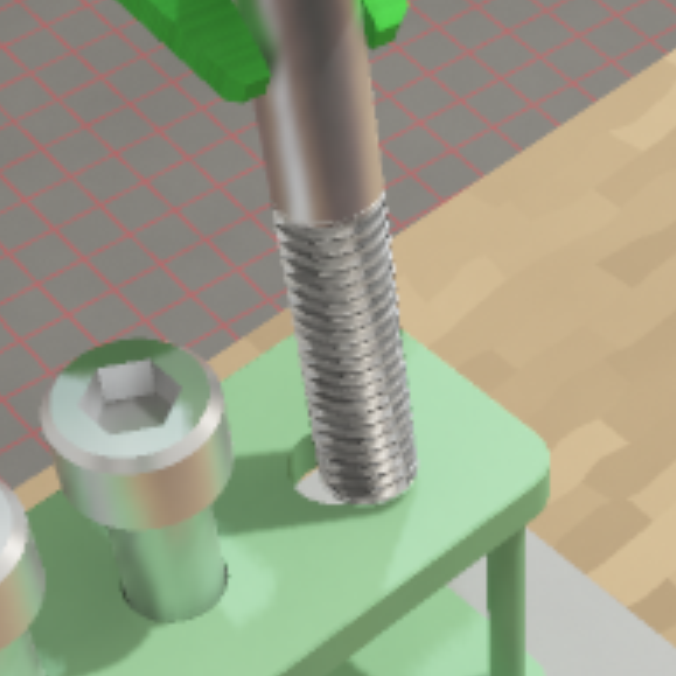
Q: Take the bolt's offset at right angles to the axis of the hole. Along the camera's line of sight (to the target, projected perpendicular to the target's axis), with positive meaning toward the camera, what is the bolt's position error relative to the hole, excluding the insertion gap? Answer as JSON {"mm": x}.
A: {"mm": 2}

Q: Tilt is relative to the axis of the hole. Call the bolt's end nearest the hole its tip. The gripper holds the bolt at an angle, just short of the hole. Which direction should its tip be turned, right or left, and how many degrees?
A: Left, 2 degrees

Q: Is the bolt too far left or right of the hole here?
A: right

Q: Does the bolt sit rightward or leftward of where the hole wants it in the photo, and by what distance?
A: Rightward, 4 mm

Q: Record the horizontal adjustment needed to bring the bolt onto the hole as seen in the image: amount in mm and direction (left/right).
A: 4 mm left

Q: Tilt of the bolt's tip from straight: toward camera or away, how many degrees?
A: Toward, 5°

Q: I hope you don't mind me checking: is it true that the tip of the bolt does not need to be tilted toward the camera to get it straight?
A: Yes
